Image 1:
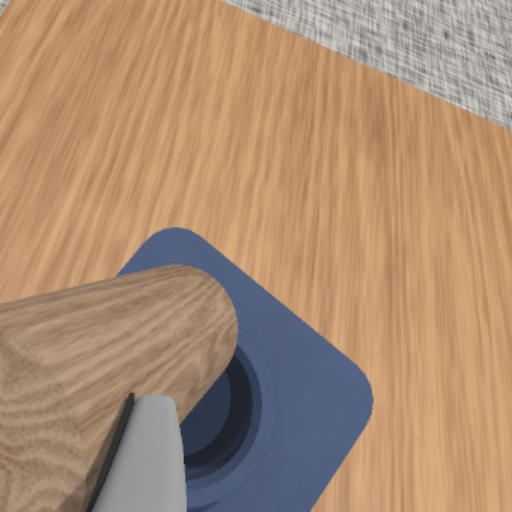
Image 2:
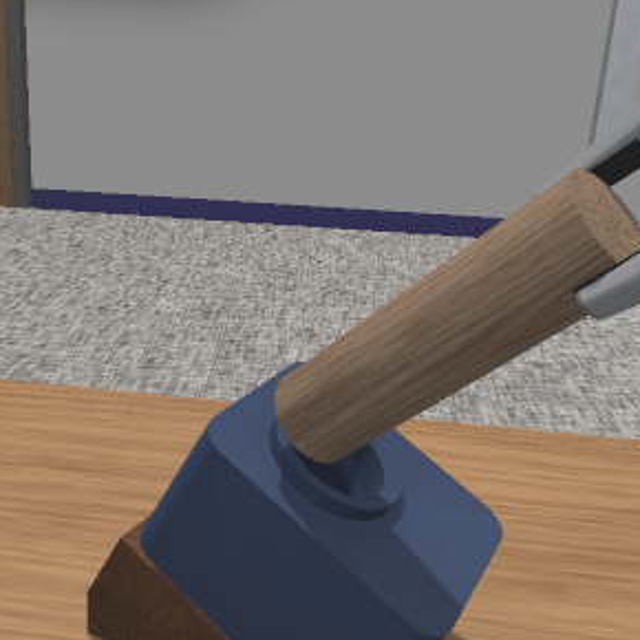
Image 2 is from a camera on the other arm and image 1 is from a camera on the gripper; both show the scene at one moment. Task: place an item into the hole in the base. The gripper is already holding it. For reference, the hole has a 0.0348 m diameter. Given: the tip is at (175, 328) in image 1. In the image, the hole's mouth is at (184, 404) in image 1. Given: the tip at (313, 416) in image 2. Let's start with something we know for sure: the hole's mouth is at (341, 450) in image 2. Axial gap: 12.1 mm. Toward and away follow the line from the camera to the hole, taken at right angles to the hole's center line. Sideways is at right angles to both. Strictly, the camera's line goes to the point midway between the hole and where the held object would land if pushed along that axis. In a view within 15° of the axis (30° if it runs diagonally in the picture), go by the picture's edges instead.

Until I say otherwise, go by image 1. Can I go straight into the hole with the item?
Not yet. Tilt the item's rear end 15° right and 10° up in the image, pivoting on its tip. Shift the item 3.3 mm right and 17.5 mm down in the image. Then slide it straight in.
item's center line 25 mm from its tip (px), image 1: (148, 345)
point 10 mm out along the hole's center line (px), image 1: (187, 406)
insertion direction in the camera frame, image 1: [-0.13, 0.32, 0.94]
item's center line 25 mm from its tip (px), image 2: (369, 380)
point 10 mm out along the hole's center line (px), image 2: (357, 430)
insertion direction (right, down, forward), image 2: [-0.44, 0.74, 0.51]
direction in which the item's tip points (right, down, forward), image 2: [-0.59, 0.49, 0.64]
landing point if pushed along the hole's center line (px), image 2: (294, 442)
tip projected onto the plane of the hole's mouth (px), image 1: (173, 330)

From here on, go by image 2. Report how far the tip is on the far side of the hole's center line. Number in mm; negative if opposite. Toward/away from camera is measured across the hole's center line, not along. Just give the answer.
-11.9
